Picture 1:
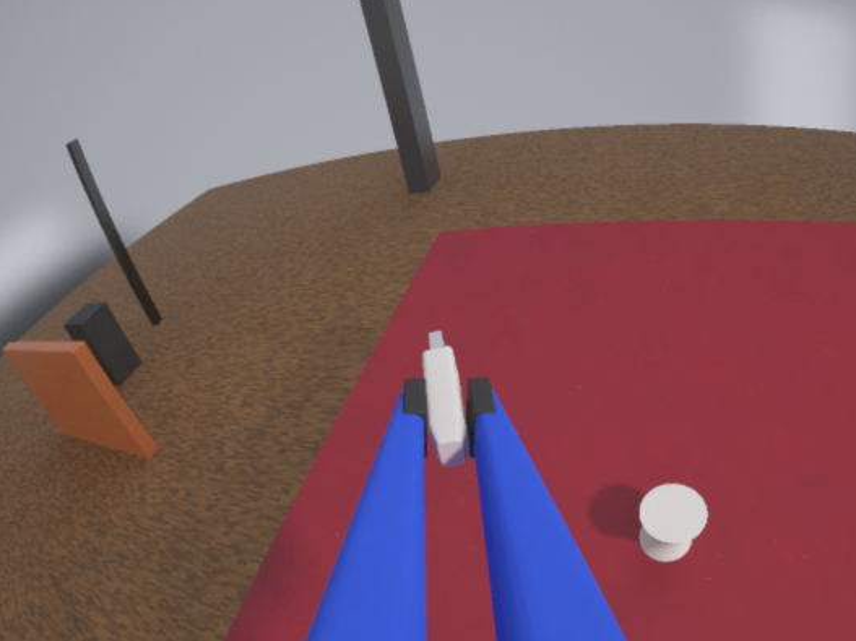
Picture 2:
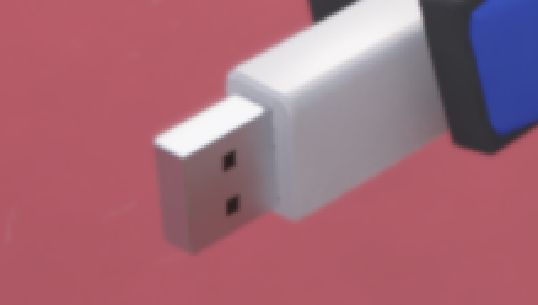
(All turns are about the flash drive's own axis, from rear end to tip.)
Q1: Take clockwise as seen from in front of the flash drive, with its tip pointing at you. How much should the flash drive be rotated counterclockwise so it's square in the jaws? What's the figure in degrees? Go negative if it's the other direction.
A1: 12
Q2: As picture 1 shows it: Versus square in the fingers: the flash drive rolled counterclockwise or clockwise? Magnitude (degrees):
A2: counterclockwise, 12°
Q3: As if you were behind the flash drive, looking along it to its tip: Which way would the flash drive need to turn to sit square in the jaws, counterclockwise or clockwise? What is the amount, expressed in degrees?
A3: clockwise, 12°
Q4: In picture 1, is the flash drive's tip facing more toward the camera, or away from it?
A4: away
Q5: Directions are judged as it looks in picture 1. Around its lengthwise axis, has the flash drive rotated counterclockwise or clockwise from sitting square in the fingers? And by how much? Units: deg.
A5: counterclockwise, 12°
